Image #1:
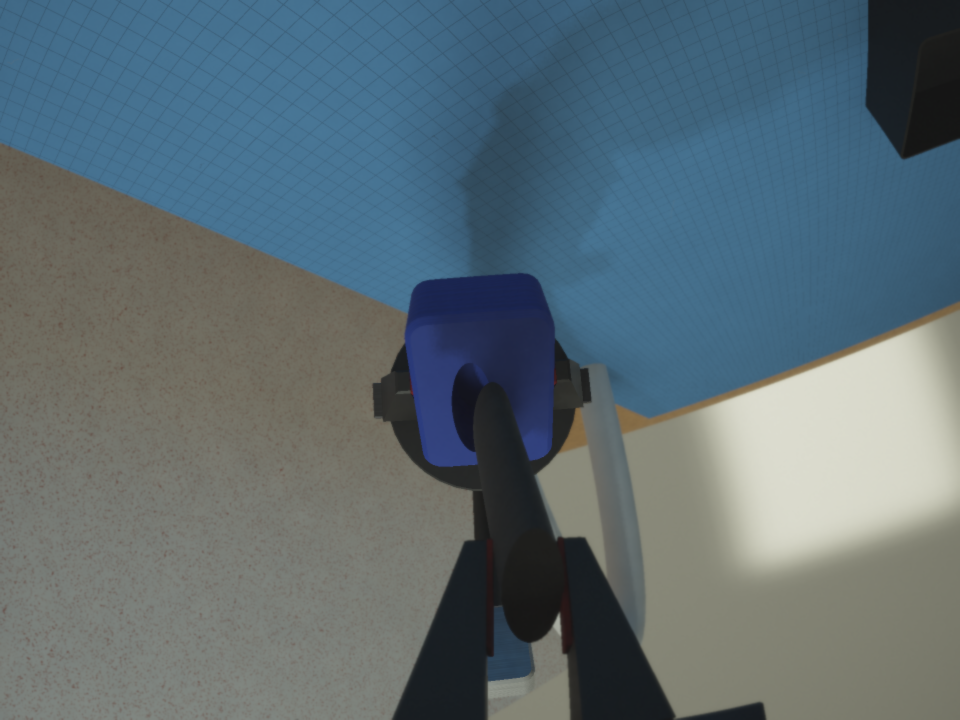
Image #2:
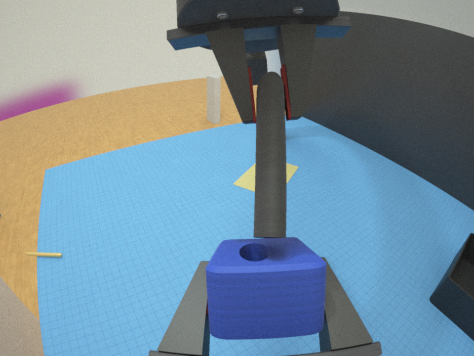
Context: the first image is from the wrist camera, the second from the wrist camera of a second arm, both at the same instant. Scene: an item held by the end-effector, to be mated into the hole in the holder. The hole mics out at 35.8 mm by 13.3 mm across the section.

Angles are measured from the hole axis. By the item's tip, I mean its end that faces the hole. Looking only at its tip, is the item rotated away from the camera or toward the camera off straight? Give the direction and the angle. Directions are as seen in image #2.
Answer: Toward the camera, 11°
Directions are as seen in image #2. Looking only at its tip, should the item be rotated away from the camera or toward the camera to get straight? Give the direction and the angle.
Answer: Away from the camera, 11°
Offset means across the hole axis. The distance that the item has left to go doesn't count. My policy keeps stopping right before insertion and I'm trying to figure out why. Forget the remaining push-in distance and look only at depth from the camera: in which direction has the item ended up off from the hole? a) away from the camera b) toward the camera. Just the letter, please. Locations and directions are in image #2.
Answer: b
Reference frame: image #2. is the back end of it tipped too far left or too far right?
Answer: right
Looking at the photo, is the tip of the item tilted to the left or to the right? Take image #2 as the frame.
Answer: To the left.
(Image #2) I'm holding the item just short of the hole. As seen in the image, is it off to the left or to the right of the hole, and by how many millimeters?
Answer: To the right, 6.3 mm
